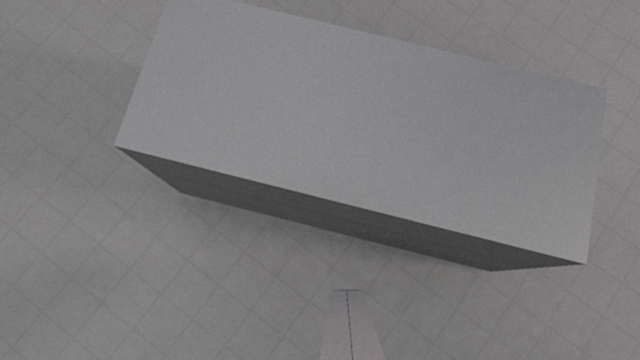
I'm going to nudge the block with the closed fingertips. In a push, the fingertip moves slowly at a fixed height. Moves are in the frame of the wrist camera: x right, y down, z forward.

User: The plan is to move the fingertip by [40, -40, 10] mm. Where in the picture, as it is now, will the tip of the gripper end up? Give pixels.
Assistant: [472, 164]

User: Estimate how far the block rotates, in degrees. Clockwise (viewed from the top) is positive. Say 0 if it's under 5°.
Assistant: -22
